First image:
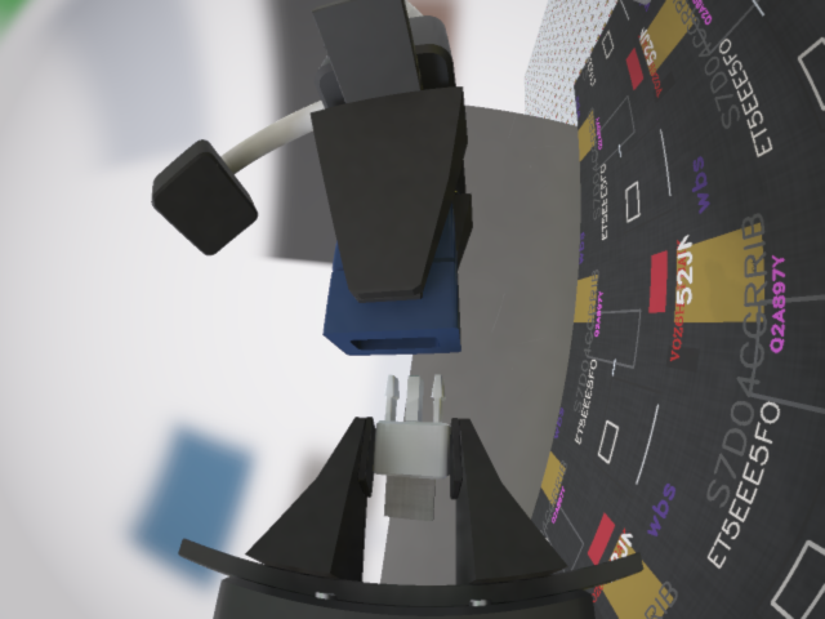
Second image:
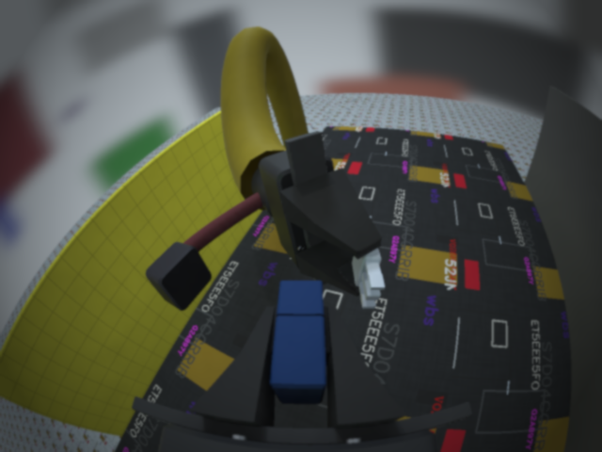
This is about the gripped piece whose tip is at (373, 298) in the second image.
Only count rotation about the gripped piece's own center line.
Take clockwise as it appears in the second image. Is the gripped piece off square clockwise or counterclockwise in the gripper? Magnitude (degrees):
Clockwise, 12 degrees
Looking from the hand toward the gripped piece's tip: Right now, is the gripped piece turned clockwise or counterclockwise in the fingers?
Counterclockwise
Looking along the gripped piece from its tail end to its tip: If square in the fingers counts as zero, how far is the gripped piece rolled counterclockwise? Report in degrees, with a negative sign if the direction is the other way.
12
